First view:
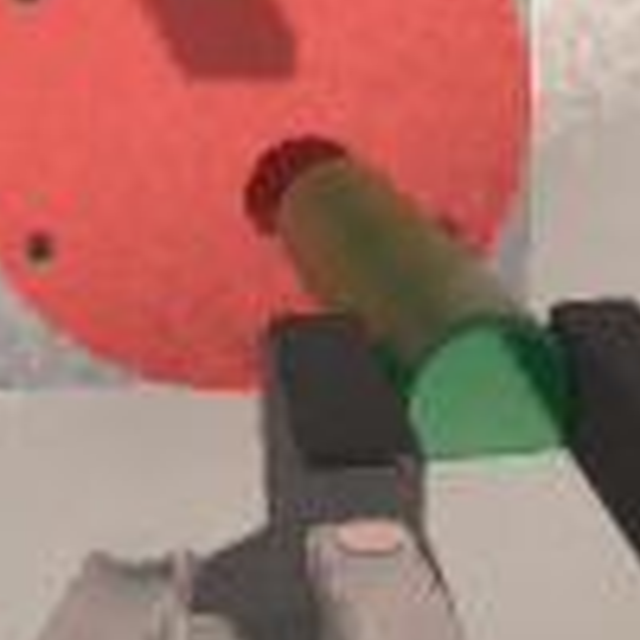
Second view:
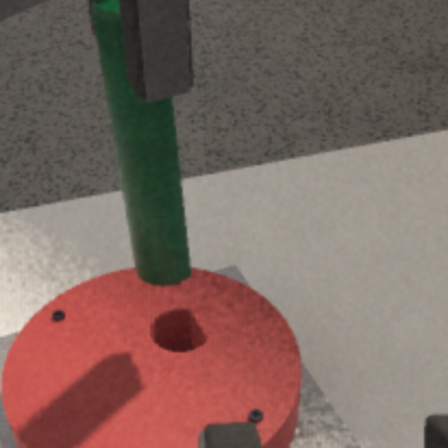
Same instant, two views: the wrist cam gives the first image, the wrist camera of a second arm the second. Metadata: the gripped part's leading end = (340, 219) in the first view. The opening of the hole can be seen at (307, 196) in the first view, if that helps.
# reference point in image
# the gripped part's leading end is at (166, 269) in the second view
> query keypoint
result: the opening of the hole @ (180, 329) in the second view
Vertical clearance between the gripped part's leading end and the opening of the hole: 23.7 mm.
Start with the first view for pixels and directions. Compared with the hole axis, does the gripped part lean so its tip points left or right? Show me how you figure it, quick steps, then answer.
Tip at (340, 219)
50 mm back along its center line: (422, 322)
If it were straight, that would be at (396, 329)
The difference has a component of 25.7 px right
At about 9.08 px/mm, that's 25.7 / 9.08 = 2.8 mm
Its back end leans asin(2.8 / 50) = 3° that way, so its tip points left
So: left
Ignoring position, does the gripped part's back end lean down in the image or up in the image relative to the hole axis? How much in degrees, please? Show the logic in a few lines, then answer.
Tip at (340, 219)
50 mm back along its center line: (422, 322)
If it were straight, that would be at (396, 329)
The difference has a component of 6.3 px up in the image
At about 8.8 px/mm, that's 6.3 / 8.8 = 0.7 mm
Its back end leans asin(0.7 / 50) = 1° that way, so its tip points down in the image
So: 1 deg up
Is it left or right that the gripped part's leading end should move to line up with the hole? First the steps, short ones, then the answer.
Tip at (340, 219), hole at (307, 196)
Gap along the axis ≈ 23.7 mm
Pushed straight in, it lands at (322, 182)
Its miss has a component of 14.5 px right
Scale that way ≈ 6.46 px/mm
Offset = 14.5 / 6.46 = 2.2 mm
So: left
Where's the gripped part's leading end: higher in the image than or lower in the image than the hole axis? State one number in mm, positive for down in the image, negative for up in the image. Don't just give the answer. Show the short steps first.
Tip at (340, 219), hole at (307, 196)
Gap along the axis ≈ 23.7 mm
Pushed straight in, it lands at (322, 182)
Its miss has a component of 13.5 px up in the image
Scale that way ≈ 6.34 px/mm
Offset = 13.5 / 6.34 = 2.1 mm
So: -2.1
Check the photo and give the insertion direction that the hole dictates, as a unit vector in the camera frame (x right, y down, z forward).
[-0.03, -0.22, 0.97]
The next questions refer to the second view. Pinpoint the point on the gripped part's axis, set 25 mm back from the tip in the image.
(156, 197)
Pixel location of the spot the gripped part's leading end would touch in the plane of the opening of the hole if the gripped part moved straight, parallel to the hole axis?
(172, 326)
